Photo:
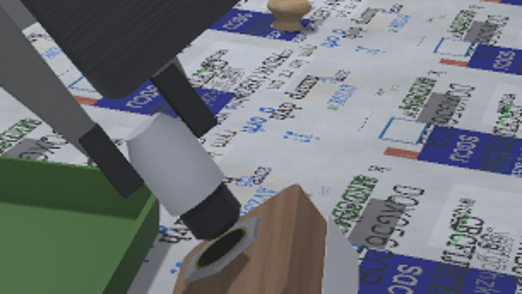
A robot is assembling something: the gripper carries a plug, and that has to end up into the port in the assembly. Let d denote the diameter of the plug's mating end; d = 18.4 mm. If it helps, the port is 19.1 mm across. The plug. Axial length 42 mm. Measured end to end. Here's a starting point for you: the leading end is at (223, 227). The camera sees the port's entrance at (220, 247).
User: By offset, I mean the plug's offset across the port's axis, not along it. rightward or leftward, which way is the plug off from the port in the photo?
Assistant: rightward
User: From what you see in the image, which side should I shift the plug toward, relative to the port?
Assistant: The left
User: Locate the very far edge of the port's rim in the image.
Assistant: (215, 241)
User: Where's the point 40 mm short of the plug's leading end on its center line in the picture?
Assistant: (147, 131)
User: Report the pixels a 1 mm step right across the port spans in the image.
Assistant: 3.1
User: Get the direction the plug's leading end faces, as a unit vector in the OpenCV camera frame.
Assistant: [0.60, 0.74, 0.31]
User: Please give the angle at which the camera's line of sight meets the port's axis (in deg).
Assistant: 74°
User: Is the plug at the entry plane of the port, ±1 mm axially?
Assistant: no
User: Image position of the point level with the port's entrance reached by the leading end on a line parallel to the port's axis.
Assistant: (232, 240)
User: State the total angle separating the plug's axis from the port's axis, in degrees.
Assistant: 0°
